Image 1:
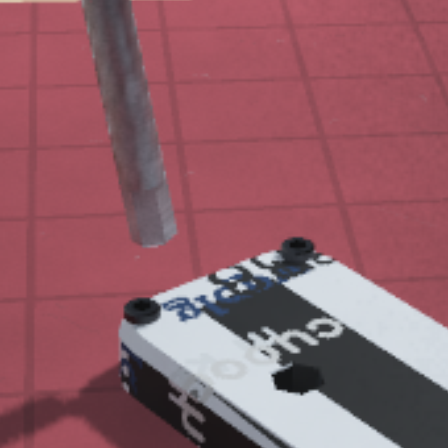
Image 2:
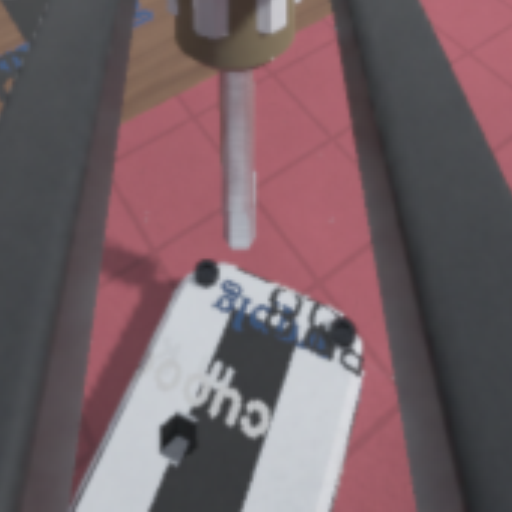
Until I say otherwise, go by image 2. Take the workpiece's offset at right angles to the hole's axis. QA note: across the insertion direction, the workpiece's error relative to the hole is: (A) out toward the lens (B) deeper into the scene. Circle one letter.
B

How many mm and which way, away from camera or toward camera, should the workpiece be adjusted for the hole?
30.8 mm toward the camera.

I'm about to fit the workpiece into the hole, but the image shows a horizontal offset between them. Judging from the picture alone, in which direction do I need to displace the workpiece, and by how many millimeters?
Left, 14.1 mm.

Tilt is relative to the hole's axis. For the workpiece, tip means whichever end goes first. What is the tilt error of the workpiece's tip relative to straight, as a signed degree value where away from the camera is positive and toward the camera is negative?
-11.2°
